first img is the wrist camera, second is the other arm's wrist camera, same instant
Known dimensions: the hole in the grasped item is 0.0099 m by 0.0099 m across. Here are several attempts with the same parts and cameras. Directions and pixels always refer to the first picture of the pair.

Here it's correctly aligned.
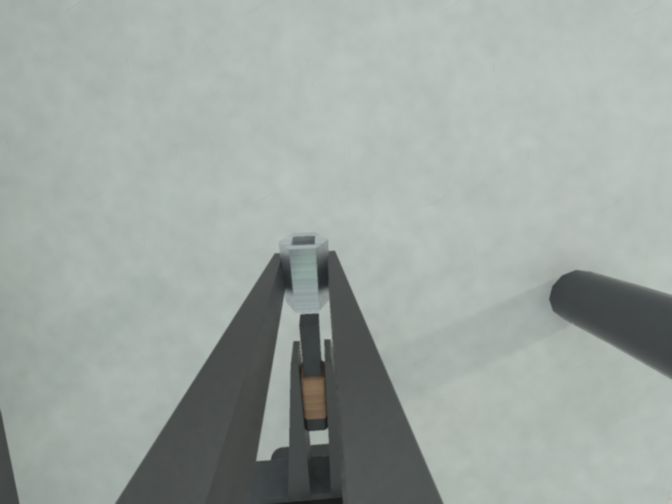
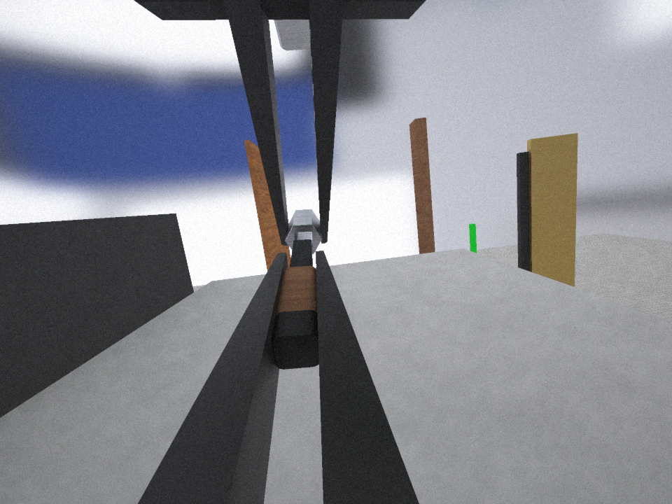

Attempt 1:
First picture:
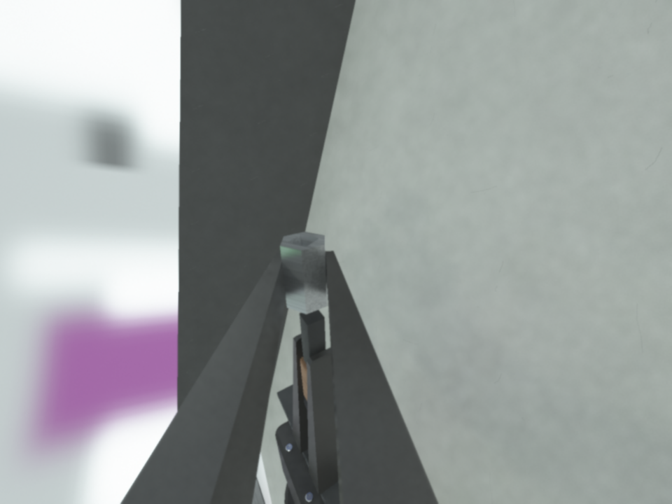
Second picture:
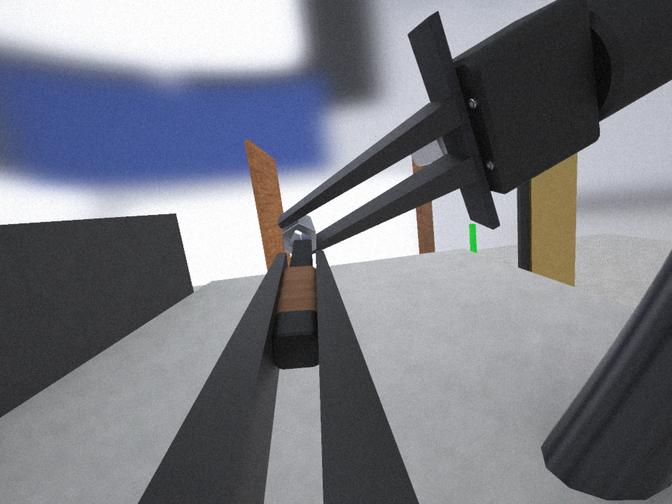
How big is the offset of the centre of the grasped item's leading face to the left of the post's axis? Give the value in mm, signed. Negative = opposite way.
1
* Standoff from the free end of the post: 8 mm

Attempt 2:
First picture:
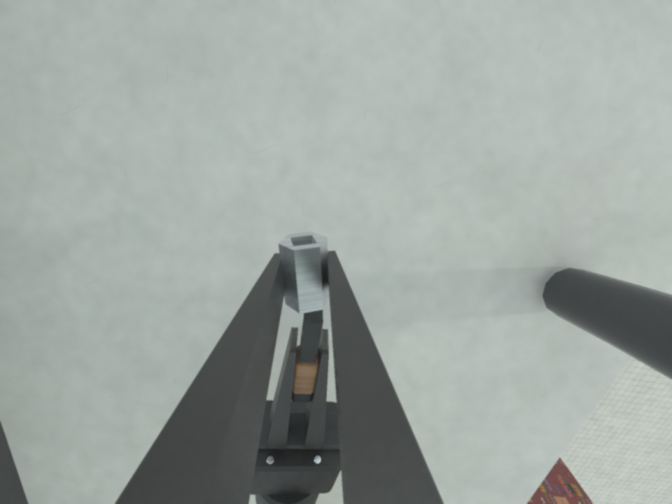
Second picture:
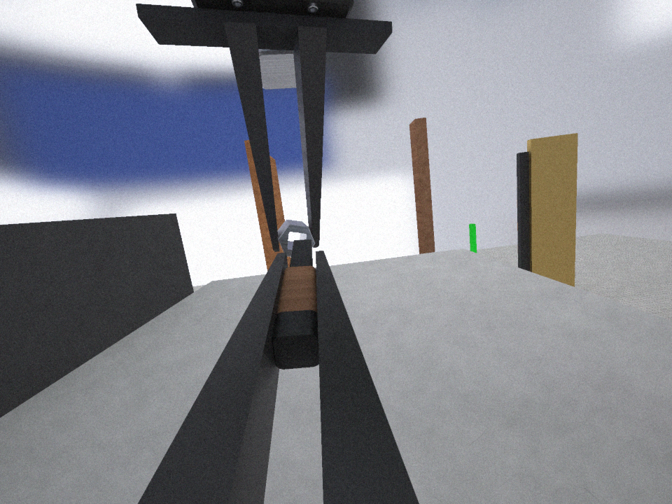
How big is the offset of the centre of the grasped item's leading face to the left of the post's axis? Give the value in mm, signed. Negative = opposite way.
4
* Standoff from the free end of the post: 10 mm
